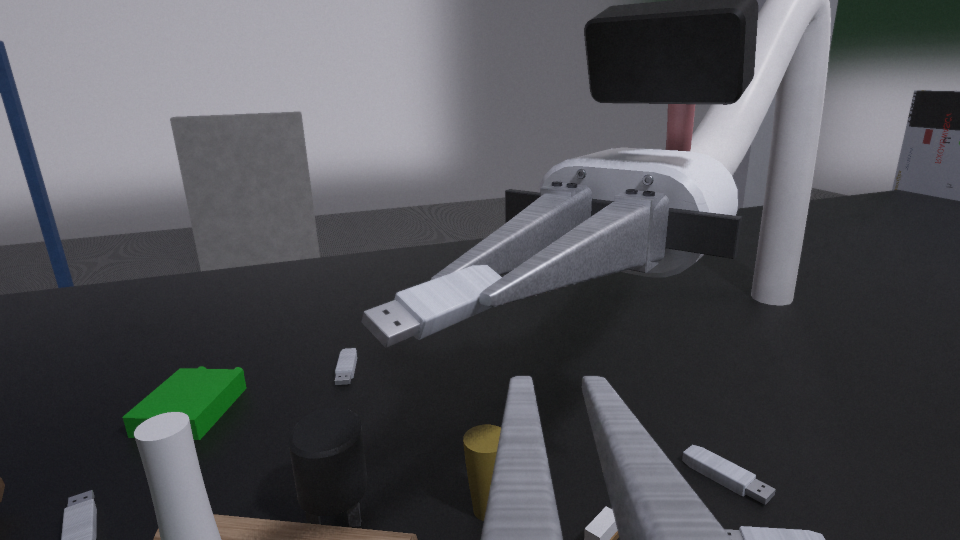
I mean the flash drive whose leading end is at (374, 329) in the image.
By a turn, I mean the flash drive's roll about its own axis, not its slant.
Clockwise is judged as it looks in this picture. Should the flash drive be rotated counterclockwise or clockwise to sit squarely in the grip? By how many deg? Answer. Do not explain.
counterclockwise, 24.1 deg
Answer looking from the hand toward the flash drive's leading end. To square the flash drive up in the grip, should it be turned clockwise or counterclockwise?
clockwise
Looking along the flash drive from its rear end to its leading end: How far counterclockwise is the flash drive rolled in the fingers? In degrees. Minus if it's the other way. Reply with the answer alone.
+24.1
